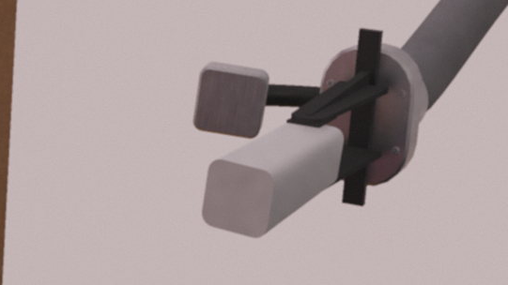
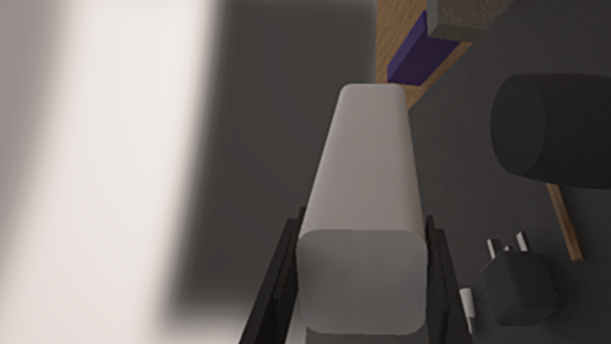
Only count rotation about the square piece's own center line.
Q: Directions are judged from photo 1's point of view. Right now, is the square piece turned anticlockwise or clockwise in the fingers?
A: Clockwise

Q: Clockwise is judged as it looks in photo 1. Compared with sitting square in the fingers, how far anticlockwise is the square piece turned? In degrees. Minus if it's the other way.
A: -4

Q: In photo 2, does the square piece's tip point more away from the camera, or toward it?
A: Away

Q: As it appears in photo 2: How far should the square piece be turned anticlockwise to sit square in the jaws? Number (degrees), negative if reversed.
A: -4
